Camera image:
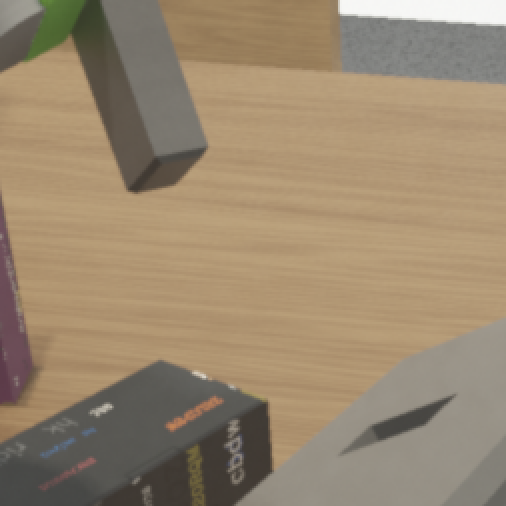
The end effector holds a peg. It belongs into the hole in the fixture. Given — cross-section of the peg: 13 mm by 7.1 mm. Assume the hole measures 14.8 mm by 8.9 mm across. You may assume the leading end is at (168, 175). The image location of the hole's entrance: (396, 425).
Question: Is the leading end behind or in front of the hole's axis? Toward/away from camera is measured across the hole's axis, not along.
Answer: behind
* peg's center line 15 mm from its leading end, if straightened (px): (103, 63)
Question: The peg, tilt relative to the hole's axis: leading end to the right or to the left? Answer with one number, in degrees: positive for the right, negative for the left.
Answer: -11
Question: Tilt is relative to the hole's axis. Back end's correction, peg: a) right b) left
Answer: b
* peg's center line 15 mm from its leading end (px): (127, 59)
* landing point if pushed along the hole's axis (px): (323, 439)
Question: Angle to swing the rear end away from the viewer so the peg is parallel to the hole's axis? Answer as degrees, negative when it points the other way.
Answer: -12
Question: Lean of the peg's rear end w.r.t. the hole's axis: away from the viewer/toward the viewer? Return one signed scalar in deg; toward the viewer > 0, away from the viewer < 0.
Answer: -12
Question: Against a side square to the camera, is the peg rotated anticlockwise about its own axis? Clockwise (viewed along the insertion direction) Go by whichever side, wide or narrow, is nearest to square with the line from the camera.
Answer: yes
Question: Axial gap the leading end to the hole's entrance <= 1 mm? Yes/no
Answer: no
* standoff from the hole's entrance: 39.0 mm
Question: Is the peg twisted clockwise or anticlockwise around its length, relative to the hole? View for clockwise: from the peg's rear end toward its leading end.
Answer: clockwise
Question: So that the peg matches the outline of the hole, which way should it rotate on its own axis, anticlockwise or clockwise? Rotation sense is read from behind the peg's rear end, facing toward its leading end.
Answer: anticlockwise
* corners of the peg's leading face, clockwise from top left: (162, 163), (203, 155), (175, 185), (136, 193)
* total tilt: 16°
